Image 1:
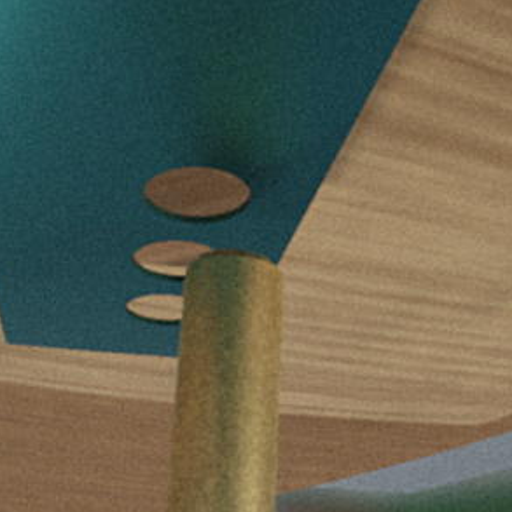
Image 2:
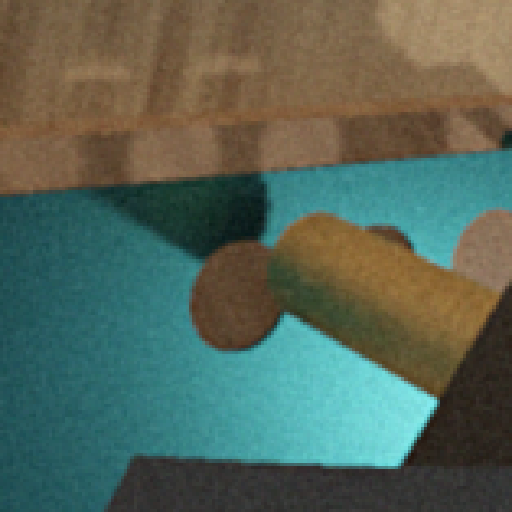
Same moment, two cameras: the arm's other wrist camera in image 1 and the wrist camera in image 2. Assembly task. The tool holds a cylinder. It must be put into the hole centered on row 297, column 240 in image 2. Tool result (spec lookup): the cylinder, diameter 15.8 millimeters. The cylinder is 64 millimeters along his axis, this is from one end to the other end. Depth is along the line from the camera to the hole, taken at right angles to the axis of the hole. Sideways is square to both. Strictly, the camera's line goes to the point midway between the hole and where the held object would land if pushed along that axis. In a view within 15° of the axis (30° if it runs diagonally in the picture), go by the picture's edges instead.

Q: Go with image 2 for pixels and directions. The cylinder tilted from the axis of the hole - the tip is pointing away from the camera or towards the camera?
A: Towards
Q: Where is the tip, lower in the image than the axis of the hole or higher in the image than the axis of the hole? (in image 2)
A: Higher
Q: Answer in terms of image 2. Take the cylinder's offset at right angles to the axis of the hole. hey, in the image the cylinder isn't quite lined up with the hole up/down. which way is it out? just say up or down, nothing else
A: up
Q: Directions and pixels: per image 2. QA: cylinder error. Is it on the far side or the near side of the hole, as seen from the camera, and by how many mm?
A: Far side, 1.0 mm
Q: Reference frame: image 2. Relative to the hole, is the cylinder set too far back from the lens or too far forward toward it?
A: Too far back from the lens, 1.0 mm.
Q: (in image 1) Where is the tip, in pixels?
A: [235, 264]
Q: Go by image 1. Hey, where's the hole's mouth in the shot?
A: [196, 197]
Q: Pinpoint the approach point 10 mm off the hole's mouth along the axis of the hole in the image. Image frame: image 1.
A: [195, 253]
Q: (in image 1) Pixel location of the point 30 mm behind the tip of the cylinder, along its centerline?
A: [224, 448]
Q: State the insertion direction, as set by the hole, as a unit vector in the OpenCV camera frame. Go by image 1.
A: [-0.02, -0.88, 0.48]
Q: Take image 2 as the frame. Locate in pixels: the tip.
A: [304, 260]
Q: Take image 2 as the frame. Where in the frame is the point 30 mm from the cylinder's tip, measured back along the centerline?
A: [438, 331]
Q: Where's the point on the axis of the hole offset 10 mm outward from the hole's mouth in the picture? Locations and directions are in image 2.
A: [275, 317]
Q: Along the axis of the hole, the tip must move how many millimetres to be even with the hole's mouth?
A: 8.5 mm
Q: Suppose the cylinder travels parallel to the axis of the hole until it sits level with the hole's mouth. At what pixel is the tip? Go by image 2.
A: [274, 245]
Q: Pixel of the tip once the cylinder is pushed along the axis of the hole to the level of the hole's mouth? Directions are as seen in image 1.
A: [235, 218]
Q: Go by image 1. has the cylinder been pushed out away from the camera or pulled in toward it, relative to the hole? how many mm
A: pushed out away from the camera, 6.7 mm
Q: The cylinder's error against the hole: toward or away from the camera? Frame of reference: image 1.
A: Away
